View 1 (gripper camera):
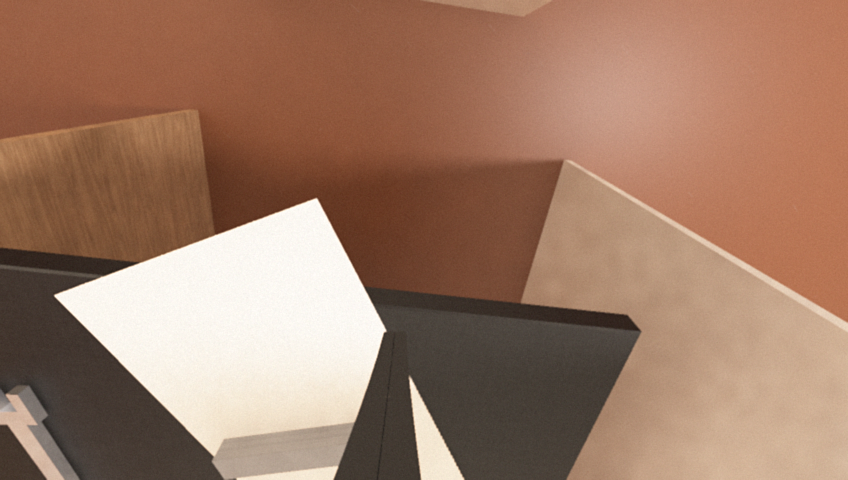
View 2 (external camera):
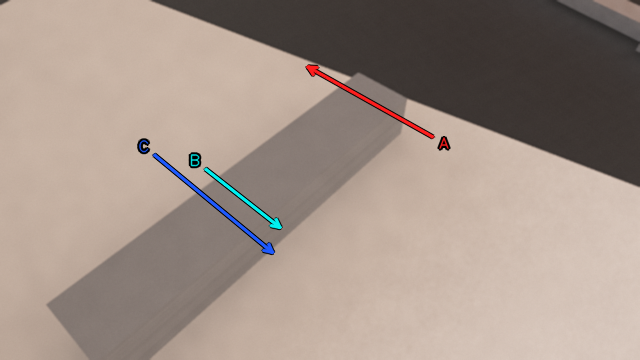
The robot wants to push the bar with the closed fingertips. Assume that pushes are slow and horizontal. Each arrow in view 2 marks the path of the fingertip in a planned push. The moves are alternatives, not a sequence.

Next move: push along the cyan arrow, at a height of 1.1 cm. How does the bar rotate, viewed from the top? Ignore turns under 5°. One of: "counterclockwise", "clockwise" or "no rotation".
counterclockwise

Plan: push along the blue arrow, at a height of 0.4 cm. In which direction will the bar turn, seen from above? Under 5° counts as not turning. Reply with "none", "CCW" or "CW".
CCW

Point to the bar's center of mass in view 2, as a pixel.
(260, 200)
